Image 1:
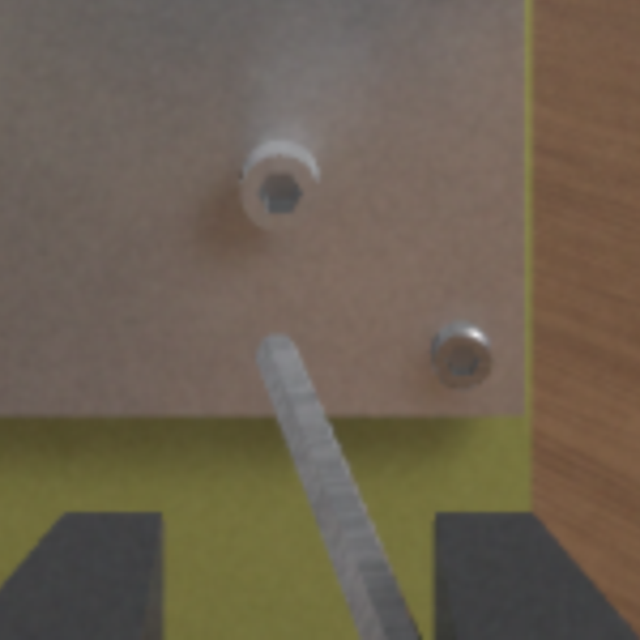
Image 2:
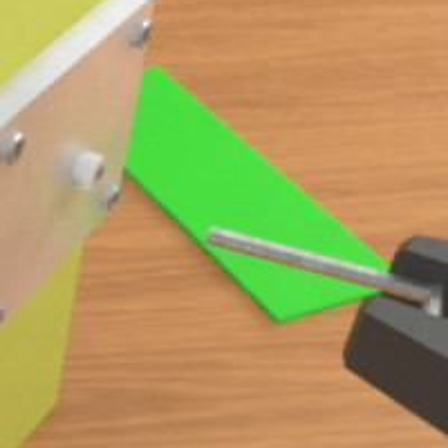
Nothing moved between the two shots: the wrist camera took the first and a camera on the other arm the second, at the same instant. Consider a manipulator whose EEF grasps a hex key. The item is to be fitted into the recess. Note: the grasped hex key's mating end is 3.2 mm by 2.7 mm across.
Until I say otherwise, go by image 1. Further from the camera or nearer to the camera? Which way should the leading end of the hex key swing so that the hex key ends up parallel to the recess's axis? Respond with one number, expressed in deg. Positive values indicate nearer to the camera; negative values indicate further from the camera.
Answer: -1
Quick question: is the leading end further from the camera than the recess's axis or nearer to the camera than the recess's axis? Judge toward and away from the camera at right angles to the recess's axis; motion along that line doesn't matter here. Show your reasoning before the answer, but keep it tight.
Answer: Image 1: leading end at (276, 353), recess at (279, 193)
Image 2: leading end at (207, 234), recess at (99, 175)
Let g be the gap along the axis, d the offset away from image 1's camera, and s the offset to the right in image 1
s ≈ 0.1 mm
In image 1 it looks 10.8 mm out along the axis: 0.33 g + 0.94 d = 10.8
In image 2 it looks 21.5 mm out along the axis: 0.95 g + 0.17 d + 0.26 s = 21.5
Solving: g = 21.9 mm, d = 3.8 mm
So: Further
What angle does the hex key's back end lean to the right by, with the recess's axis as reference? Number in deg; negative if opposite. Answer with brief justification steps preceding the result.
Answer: Leading end at (276, 353)
30 mm back along its center line: (376, 602)
If it were straight, that would be at (268, 600)
The difference has a component of 108.8 px to the right
At about 18.58 px/mm, that's 108.8 / 18.58 = 5.9 mm
Its back end leans asin(5.9 / 30) = 11° that way, so its leading end points to the left
So: 11
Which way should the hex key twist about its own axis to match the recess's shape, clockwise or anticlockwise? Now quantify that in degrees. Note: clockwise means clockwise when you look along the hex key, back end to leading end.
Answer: 0 degrees
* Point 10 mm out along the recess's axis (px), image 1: (278, 237)
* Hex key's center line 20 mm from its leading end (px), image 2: (323, 265)
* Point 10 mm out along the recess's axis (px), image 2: (149, 193)
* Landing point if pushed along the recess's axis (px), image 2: (96, 192)
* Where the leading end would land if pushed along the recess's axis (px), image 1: (279, 239)
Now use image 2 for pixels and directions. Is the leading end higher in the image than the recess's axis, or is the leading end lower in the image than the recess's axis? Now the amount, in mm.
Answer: 3.1 mm lower
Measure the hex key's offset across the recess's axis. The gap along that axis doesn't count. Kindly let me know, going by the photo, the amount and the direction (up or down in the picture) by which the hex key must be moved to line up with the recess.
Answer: Up, 3.1 mm
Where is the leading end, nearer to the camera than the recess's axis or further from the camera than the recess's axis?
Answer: Further
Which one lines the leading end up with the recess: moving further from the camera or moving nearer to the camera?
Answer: Nearer
